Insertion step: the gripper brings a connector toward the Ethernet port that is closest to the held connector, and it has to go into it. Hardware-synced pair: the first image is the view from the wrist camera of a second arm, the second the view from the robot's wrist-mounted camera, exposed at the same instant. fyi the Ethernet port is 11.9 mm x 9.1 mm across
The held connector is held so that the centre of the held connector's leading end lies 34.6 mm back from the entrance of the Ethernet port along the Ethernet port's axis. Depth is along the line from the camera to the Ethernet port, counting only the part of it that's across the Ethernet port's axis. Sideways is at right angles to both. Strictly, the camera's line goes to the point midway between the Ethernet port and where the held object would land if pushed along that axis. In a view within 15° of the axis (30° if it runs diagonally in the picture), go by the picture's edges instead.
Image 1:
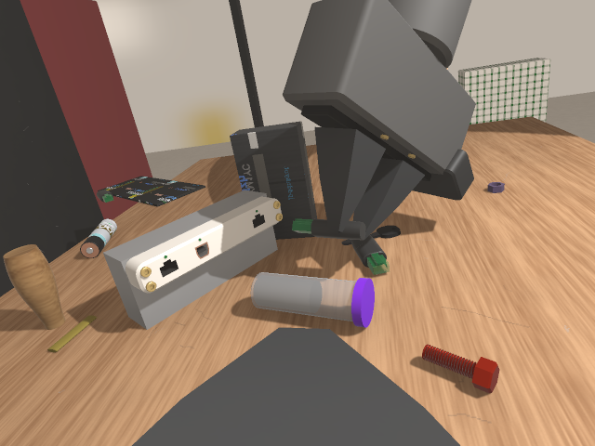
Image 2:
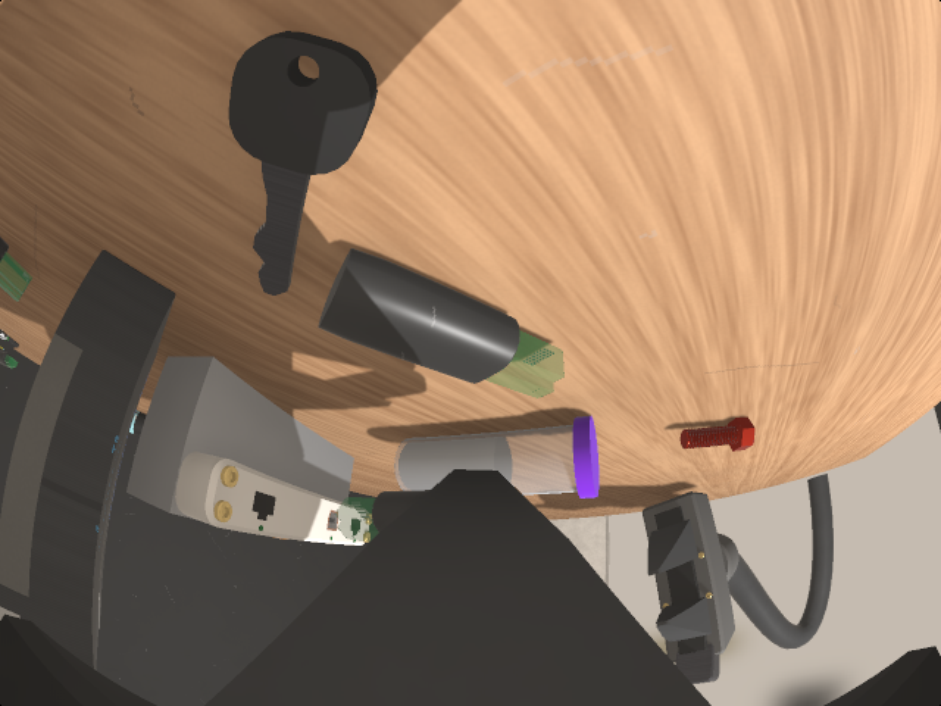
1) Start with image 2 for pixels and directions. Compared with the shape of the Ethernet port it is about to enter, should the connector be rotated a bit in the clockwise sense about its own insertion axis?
No
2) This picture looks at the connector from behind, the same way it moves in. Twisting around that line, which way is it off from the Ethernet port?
Clockwise.
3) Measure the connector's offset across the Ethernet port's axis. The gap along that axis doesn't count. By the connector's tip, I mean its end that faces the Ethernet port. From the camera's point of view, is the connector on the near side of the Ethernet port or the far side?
The near side.
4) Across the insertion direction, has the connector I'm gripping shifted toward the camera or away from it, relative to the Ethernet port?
It has shifted toward the camera.
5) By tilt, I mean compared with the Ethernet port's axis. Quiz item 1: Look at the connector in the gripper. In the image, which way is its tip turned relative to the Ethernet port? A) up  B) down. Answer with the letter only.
B
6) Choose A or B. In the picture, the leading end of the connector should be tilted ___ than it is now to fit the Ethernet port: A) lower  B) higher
B
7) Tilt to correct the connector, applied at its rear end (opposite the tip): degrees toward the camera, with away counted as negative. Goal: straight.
-20°
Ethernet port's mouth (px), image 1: (258, 221)
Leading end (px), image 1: (295, 226)
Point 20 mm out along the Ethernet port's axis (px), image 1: (277, 225)
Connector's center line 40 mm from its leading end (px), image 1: (350, 230)
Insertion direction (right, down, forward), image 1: [-0.73, -0.15, 0.67]
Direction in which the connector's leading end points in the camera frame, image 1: [-0.92, -0.05, 0.39]
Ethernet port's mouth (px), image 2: (264, 503)
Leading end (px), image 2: (350, 519)
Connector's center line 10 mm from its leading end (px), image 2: (376, 520)
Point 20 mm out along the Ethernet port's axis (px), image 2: (314, 514)
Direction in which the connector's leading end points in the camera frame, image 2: [-0.89, 0.22, 0.39]
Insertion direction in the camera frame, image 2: [-0.99, 0.00, 0.13]
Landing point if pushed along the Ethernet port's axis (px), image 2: (257, 500)
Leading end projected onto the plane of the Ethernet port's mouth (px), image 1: (262, 219)
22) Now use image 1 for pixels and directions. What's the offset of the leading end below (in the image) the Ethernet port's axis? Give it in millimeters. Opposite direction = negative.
-1.8
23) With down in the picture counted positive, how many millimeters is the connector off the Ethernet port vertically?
-1.8 mm
